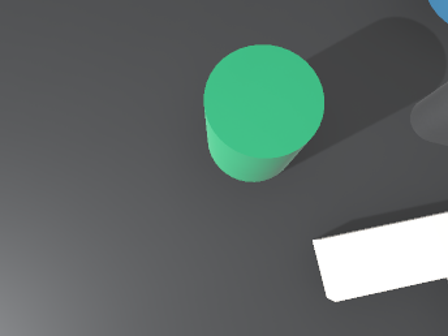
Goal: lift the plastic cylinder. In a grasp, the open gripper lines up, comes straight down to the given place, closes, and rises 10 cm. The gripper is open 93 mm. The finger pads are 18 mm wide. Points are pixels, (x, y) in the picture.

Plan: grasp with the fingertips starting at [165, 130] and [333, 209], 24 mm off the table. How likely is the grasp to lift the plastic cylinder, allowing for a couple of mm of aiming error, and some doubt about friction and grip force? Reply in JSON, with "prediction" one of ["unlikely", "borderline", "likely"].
{"prediction": "borderline"}
